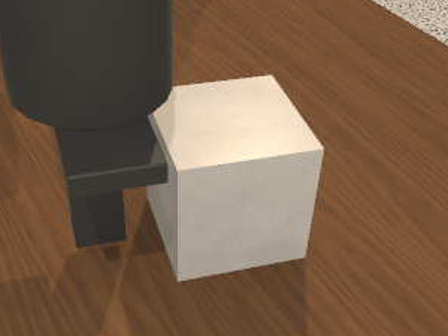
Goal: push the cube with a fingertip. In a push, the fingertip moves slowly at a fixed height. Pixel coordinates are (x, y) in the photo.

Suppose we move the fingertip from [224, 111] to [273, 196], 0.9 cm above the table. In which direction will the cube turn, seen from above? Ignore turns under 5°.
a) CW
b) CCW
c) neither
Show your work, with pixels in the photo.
In the photo, it goes mostly down.
The center of mass is at [225, 175]. Projected to the push's height, it's at [224, 206].
The push's line passes right of the center of mass.
Pushing down, right of the center of mass, turns it clockwise.
Answer: a
